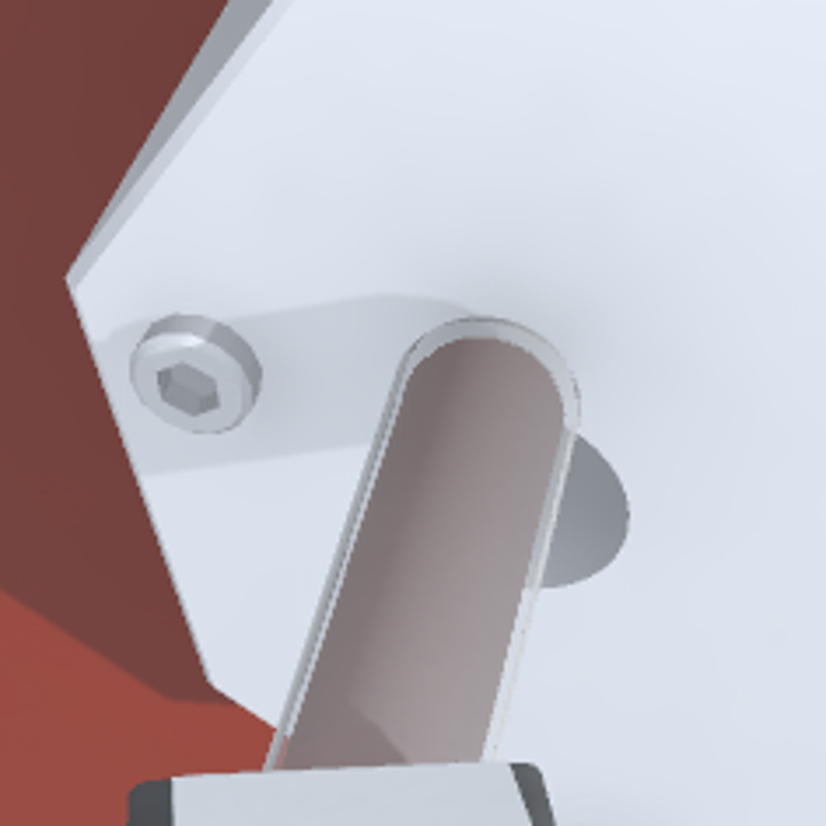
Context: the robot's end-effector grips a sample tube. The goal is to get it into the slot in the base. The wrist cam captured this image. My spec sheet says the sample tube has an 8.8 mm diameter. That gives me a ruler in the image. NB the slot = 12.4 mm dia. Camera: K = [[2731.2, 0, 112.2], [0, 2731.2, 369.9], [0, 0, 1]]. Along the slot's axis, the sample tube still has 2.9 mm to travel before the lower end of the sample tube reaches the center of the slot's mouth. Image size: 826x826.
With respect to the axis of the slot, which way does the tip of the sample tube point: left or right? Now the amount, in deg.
3° left
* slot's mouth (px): (506,498)
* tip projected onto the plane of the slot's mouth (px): (505,348)
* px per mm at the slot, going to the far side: 14.2
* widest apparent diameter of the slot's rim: 249 px
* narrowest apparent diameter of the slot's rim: 175 px
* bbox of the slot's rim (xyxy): [387, 403, 628, 588]
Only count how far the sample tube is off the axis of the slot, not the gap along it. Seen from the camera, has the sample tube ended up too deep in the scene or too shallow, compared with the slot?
Too shallow
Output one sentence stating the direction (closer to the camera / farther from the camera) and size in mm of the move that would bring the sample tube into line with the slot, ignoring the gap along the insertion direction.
Move it 9.4 mm farther from the camera.
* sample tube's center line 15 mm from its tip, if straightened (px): (404,604)
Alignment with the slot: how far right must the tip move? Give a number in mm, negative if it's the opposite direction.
2.7
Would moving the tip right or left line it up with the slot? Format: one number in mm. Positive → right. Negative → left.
2.7
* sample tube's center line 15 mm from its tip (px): (431,590)
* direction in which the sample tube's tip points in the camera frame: [0.27, -0.58, 0.77]
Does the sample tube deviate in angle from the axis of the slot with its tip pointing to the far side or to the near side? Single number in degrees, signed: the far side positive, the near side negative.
5
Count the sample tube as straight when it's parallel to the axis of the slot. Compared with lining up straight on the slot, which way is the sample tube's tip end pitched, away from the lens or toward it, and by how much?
Away from the lens, 5°
